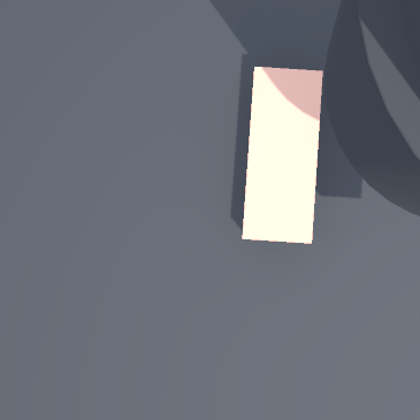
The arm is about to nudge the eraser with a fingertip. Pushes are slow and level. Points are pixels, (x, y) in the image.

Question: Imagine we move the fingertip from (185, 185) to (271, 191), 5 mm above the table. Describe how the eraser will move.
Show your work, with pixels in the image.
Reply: In the image, it goes mostly right.
The center of mass is at (283, 155).
The push's line passes below the center of mass.
Pushing right, below the center of mass, turns it counterclockwise.
Answer: It slides, and turns counterclockwise by about 20° (seen from above).
